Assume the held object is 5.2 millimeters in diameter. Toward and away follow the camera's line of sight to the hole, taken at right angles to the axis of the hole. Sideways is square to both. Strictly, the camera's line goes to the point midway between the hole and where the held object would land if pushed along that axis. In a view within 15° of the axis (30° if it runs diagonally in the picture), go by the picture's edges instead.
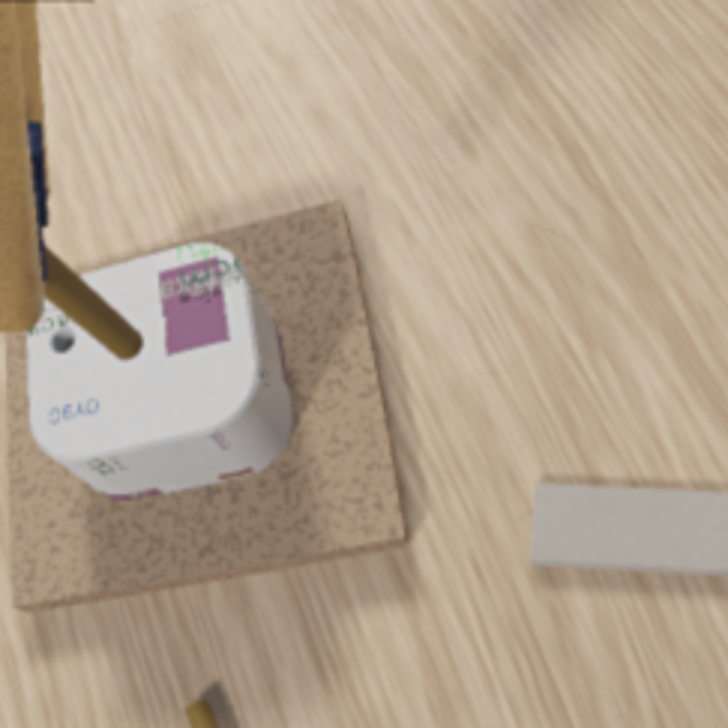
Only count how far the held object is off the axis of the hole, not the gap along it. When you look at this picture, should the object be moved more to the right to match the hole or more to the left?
left
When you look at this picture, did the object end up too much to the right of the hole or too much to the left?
right
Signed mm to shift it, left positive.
7.4 mm
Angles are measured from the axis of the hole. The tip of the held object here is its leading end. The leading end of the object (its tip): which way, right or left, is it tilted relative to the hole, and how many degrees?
Right, 3°
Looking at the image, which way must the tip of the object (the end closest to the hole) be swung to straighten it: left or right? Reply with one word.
left
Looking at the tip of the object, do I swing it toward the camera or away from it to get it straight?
Toward
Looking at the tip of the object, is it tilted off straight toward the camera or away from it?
Away
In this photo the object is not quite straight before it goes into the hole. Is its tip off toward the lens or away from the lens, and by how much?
Away from the lens, 3°
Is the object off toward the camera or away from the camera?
toward the camera
